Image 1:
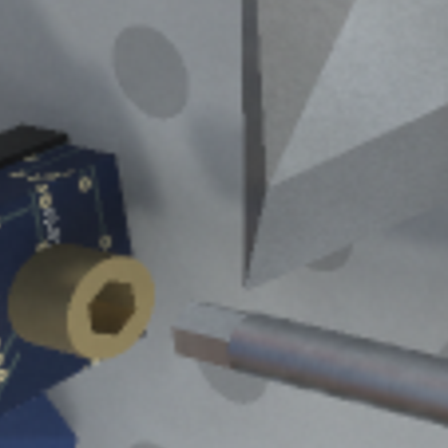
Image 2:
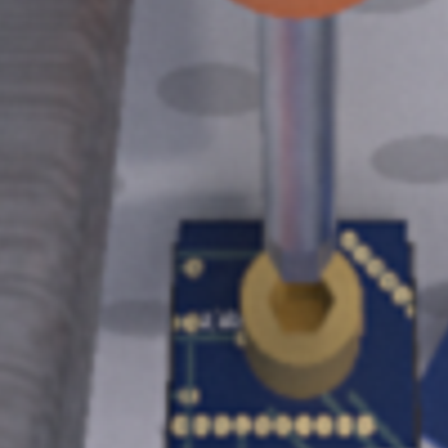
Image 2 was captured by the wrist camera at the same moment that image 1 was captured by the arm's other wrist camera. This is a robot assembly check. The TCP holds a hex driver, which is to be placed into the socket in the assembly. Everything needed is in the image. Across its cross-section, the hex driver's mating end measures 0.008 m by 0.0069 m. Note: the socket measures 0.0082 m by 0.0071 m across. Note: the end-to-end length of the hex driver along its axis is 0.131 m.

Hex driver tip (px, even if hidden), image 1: (191, 328)
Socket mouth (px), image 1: (112, 308)
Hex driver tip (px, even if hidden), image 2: (300, 252)
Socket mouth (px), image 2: (301, 300)
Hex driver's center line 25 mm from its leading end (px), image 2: (299, 155)
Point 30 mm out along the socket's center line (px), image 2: (299, 190)
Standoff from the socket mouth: 13.8 mm
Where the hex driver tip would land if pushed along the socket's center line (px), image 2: (301, 300)
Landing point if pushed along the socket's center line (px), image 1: (112, 308)
